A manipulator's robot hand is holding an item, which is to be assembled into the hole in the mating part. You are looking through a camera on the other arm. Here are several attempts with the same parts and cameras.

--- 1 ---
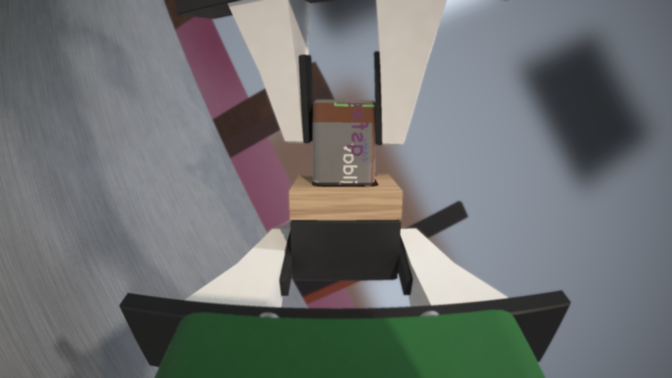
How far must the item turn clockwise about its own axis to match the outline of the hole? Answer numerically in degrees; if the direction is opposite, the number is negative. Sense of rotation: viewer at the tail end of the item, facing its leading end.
0
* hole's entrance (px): [344, 181]

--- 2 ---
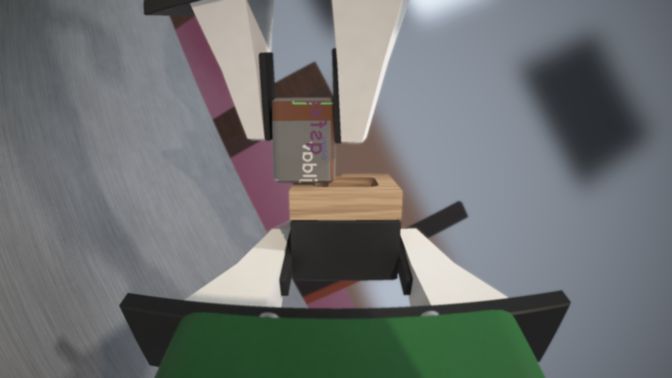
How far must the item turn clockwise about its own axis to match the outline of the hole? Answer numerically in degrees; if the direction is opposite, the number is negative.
+1
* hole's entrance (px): [344, 181]

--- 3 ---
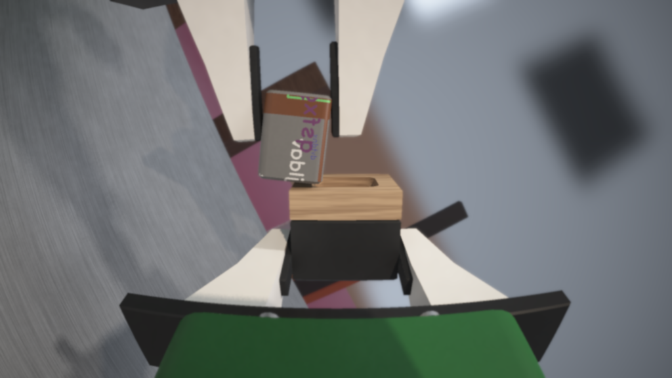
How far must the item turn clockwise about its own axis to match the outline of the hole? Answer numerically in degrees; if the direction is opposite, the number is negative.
+4
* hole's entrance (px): [344, 181]

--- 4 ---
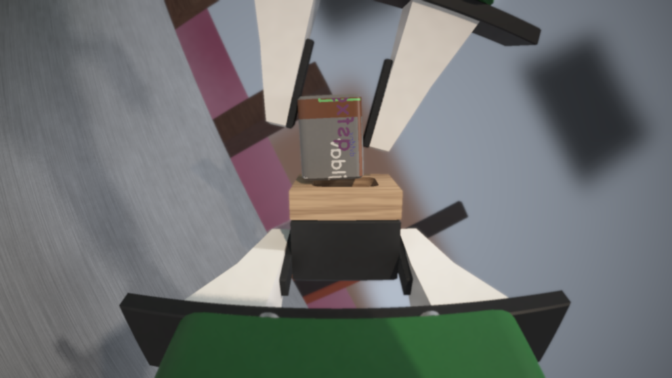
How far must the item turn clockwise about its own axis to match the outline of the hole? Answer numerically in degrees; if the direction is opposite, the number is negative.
0
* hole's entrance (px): [344, 181]

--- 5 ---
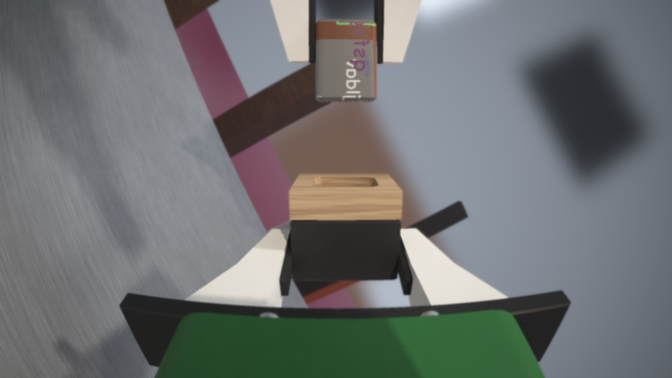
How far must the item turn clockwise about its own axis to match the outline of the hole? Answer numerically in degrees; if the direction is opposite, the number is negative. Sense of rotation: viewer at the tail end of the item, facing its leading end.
+2
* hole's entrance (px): [344, 181]

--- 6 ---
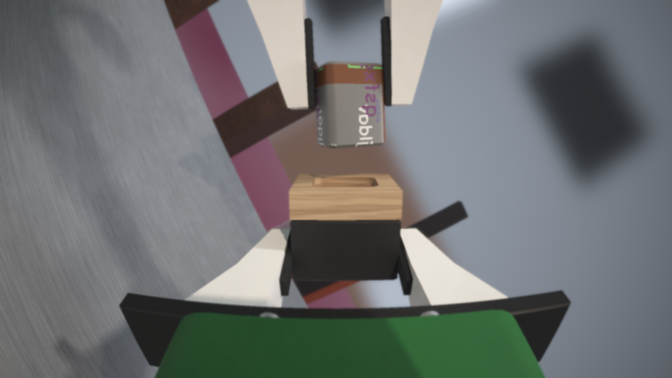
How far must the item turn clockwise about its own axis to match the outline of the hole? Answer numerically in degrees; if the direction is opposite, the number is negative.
+21
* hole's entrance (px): [344, 181]

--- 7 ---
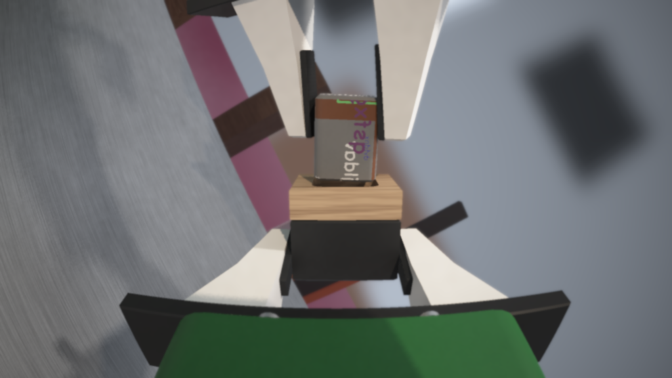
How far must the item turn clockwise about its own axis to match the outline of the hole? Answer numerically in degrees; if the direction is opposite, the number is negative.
-1
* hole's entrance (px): [344, 181]

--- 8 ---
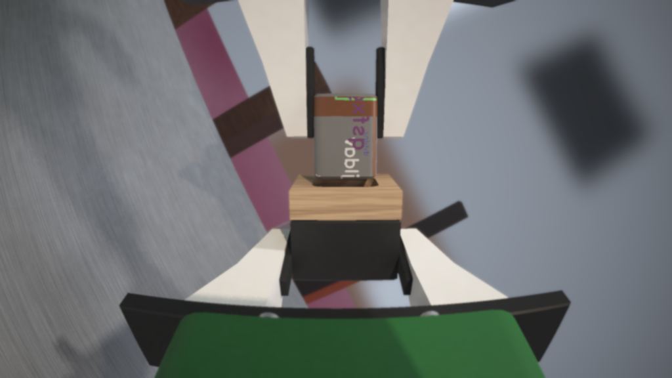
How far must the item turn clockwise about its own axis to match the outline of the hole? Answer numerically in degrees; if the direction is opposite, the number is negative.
0
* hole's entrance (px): [344, 181]
